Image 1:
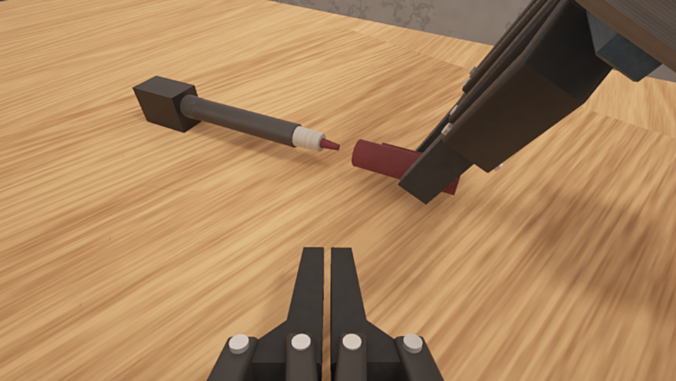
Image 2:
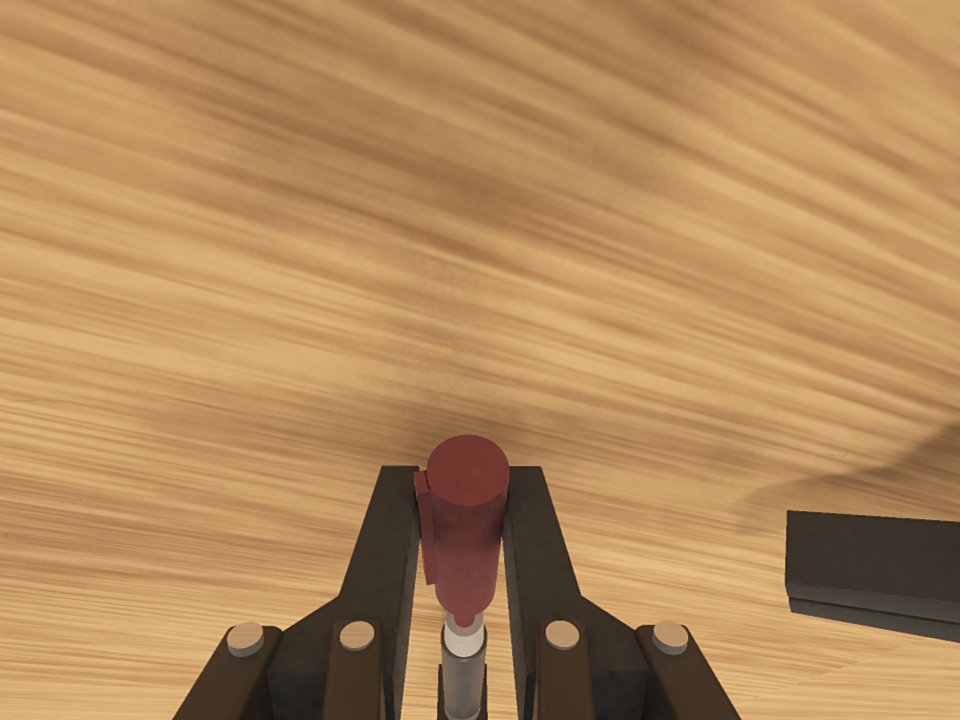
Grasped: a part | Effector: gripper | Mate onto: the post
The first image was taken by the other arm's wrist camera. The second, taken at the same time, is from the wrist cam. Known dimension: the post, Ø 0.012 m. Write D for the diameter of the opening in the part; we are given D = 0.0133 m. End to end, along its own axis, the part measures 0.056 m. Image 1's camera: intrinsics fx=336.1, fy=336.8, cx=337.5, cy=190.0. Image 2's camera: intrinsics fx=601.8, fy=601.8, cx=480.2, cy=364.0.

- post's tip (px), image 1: (338, 147)
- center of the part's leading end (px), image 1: (356, 152)
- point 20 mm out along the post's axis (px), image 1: (371, 156)
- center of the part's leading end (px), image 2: (465, 586)
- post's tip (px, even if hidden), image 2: (464, 602)
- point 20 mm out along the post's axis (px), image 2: (465, 572)
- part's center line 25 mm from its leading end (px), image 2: (466, 543)
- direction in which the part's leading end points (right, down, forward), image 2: [-0.03, 0.67, 0.74]
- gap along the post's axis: 0.011 m
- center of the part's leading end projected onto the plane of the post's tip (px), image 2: (464, 602)
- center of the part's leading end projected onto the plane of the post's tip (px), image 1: (338, 147)
